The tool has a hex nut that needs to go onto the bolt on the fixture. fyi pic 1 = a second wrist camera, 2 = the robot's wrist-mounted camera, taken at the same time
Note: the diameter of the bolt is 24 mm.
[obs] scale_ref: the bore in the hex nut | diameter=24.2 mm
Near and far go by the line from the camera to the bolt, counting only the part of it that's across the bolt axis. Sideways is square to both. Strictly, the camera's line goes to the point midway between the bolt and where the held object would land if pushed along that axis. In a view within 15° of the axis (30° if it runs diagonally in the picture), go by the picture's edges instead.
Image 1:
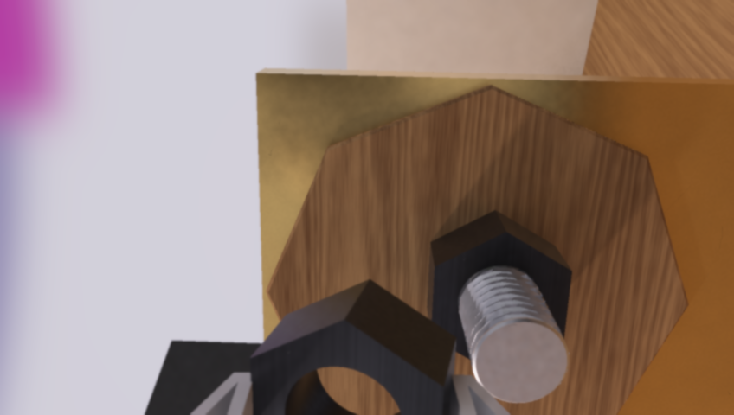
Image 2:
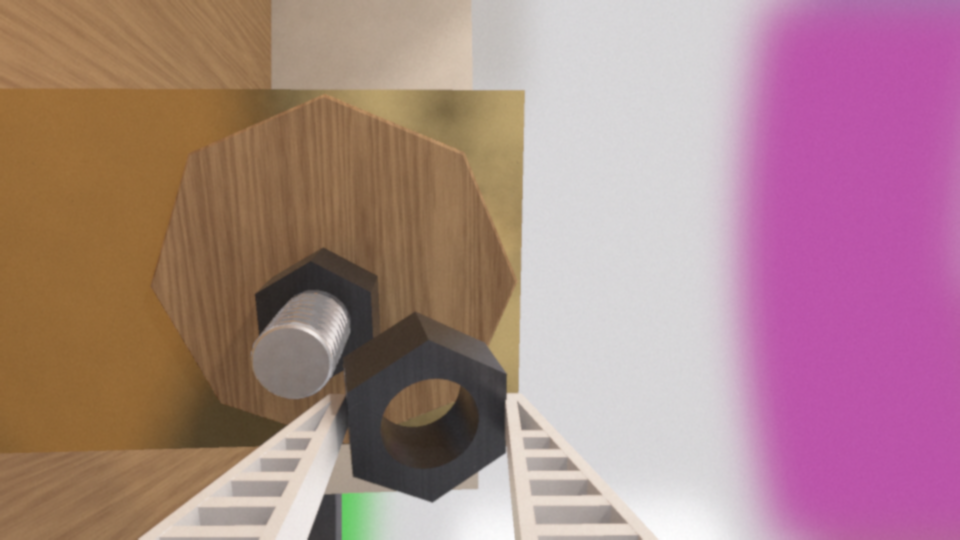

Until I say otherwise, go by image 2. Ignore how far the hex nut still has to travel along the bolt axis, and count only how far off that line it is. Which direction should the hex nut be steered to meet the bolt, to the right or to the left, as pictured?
It should be steered to the left.
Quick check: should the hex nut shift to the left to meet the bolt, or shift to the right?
It should shift to the left.
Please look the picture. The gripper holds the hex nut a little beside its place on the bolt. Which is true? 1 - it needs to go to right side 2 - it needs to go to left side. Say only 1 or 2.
2
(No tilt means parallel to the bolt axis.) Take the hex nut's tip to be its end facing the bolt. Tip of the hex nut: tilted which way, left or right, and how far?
11.6° to the left
